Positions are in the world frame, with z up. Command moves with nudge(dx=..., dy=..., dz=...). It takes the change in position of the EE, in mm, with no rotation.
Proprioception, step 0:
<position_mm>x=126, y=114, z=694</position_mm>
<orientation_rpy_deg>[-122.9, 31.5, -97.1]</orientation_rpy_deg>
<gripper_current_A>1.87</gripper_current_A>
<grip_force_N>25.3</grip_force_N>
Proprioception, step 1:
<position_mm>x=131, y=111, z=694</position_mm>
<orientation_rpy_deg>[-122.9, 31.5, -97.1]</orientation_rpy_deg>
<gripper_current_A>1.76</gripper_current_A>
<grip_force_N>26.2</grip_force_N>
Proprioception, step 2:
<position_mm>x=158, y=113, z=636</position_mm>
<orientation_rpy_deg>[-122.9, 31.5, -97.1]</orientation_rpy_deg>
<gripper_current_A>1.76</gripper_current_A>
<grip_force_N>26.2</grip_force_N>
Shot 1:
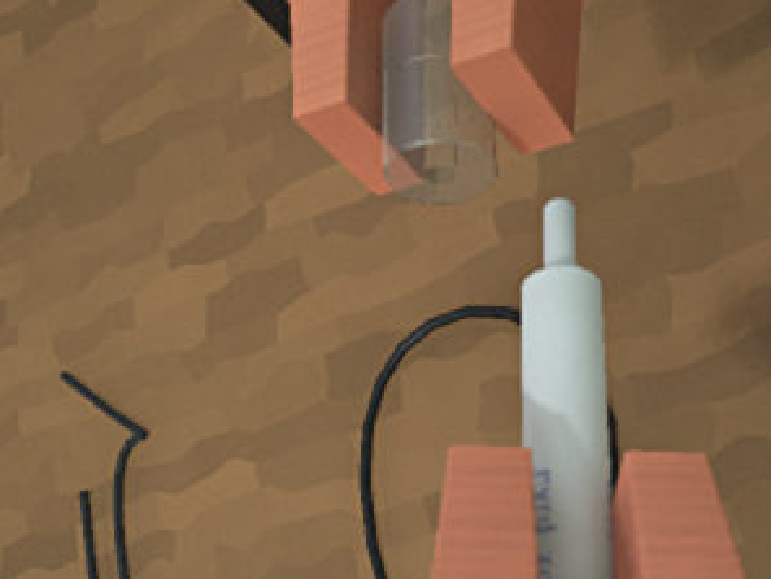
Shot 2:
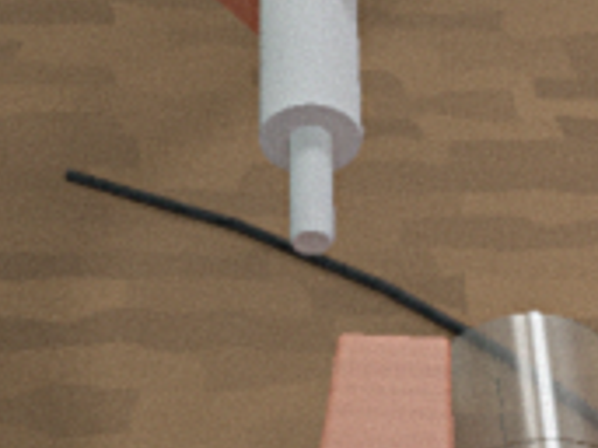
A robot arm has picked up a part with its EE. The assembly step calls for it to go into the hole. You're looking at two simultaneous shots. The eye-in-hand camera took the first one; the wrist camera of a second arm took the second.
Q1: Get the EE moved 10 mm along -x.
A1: nudge(dx=-10, dy=0, dz=0)
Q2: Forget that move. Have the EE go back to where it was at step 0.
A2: nudge(dx=-32, dy=1, dz=58)
